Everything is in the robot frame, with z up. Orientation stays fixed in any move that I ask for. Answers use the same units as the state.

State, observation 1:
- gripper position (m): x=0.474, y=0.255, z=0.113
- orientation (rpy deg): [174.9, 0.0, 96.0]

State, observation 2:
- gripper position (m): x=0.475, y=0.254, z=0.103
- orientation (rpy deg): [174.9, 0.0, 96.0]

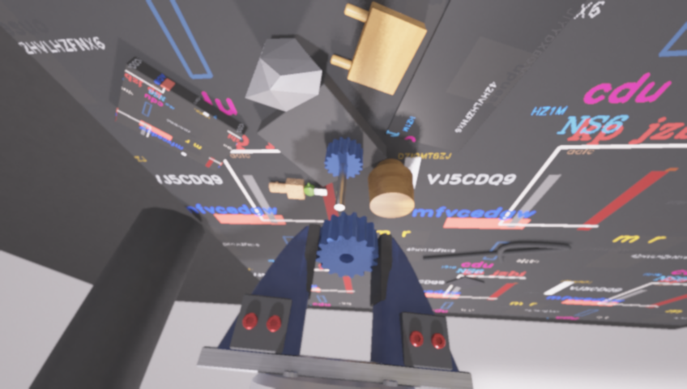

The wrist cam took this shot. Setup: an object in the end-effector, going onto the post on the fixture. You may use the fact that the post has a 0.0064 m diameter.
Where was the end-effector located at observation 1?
x=0.474, y=0.255, z=0.113
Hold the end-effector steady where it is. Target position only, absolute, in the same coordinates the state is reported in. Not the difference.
x=0.475, y=0.254, z=0.103
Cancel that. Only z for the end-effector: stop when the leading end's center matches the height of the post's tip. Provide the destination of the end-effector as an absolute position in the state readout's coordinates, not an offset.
x=0.475, y=0.254, z=0.071
